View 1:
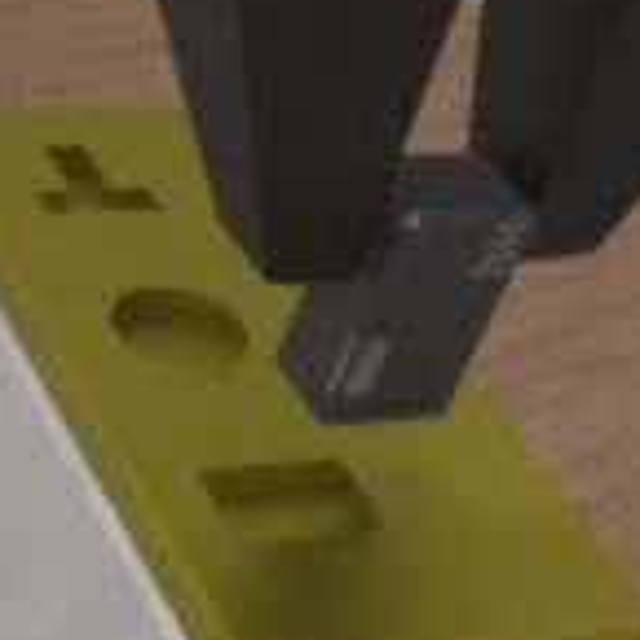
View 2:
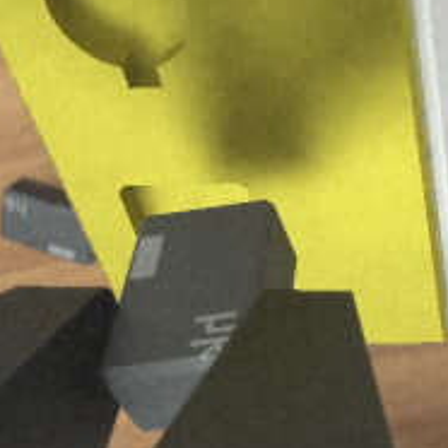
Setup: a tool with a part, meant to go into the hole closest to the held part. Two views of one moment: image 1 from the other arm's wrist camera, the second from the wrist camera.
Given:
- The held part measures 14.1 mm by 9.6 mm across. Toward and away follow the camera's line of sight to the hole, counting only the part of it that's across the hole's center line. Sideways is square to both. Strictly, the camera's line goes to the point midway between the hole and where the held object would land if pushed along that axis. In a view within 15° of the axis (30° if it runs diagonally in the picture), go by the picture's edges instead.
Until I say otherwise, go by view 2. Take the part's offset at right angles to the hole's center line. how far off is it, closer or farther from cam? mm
closer, 6.7 mm
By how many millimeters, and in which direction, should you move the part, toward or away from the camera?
6.7 mm away from the camera
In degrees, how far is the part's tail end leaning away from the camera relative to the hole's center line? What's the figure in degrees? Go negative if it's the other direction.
1.1
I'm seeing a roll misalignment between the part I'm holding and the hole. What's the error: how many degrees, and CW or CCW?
5.3° CCW
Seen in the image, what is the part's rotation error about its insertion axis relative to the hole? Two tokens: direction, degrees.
anticlockwise 5.3
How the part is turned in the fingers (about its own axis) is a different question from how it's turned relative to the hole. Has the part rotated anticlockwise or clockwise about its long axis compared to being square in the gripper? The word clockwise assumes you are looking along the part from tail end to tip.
Anticlockwise
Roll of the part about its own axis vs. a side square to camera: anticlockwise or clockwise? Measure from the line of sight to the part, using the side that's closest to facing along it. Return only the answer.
Anticlockwise
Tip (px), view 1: x=357, y=394
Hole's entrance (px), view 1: x=291, y=499
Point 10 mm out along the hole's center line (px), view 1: x=318, y=408
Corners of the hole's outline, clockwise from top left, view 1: x=193, y=469, x=340, y=457, x=388, y=529, x=239, y=544
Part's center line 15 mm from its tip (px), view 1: x=418, y=255
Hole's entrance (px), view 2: x=193, y=220
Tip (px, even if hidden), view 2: x=222, y=235
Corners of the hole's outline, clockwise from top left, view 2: x=115, y=185, x=245, y=183, x=266, y=252, x=144, y=255
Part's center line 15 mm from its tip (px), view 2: x=202, y=339
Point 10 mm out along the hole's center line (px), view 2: x=170, y=276
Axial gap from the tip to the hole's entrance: 8.0 mm
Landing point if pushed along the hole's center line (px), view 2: x=239, y=190
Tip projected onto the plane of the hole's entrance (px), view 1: x=335, y=465
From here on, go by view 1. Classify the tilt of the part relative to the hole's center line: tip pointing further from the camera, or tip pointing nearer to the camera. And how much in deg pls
0.6° further
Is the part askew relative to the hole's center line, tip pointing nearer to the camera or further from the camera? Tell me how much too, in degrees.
0.6° further
